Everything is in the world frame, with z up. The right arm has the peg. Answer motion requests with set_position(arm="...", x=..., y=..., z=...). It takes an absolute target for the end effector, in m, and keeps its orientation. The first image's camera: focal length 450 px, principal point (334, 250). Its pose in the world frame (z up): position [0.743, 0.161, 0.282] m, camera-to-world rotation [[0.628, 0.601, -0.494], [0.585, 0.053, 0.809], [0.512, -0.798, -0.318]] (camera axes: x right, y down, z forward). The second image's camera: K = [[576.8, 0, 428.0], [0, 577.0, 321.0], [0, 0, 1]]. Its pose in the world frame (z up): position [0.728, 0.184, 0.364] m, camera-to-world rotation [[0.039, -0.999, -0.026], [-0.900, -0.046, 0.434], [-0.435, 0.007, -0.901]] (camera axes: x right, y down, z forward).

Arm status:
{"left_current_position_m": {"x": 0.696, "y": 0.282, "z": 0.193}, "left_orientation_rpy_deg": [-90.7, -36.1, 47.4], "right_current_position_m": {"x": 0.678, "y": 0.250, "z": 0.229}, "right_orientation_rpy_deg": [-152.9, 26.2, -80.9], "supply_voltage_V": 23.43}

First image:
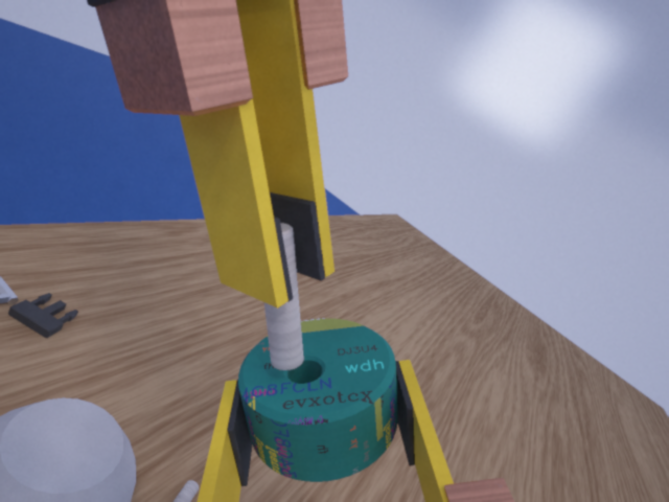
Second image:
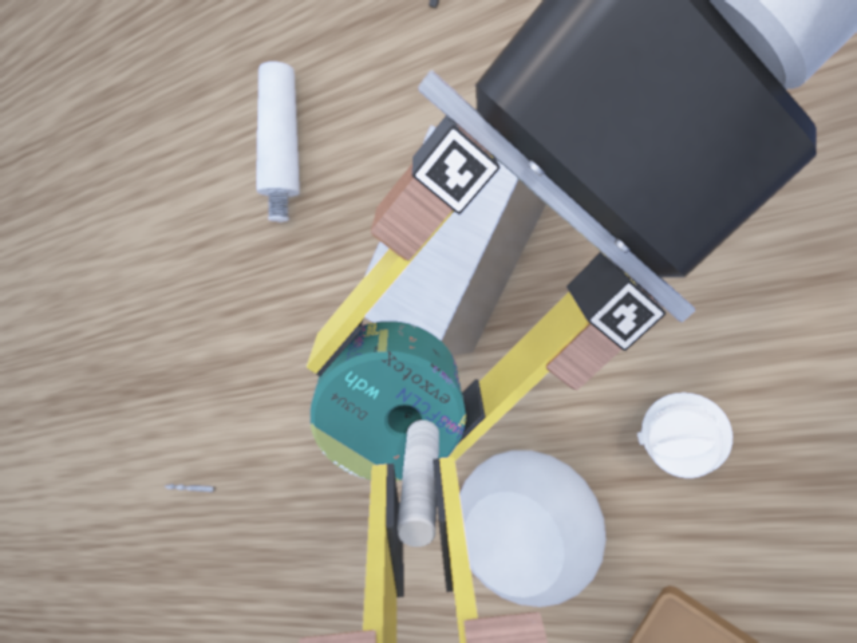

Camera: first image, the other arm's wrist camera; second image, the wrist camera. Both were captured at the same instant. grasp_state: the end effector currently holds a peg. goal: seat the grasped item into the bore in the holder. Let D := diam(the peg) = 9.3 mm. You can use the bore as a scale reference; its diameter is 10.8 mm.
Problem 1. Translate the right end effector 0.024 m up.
set_position(arm="right", x=0.678, y=0.250, z=0.253)
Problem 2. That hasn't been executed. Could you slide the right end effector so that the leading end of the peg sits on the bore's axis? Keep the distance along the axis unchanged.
set_position(arm="right", x=0.677, y=0.255, z=0.232)
